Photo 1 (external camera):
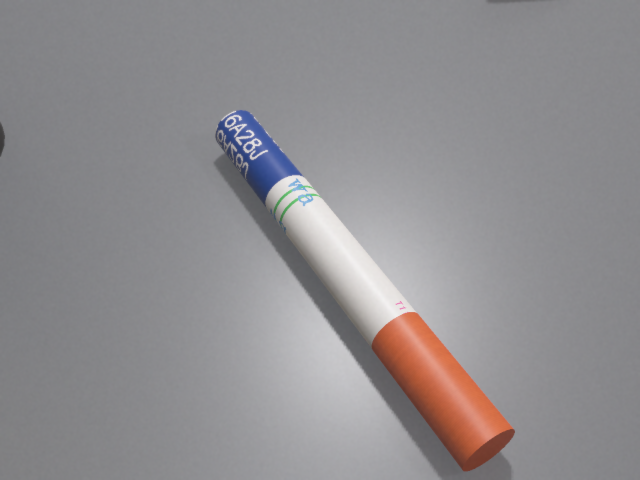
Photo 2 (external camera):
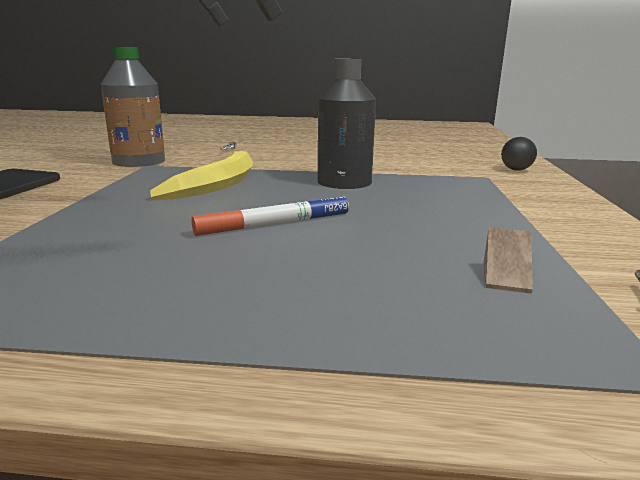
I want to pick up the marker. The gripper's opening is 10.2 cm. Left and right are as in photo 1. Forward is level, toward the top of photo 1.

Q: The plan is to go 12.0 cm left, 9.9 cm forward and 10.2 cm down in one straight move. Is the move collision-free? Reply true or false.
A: false
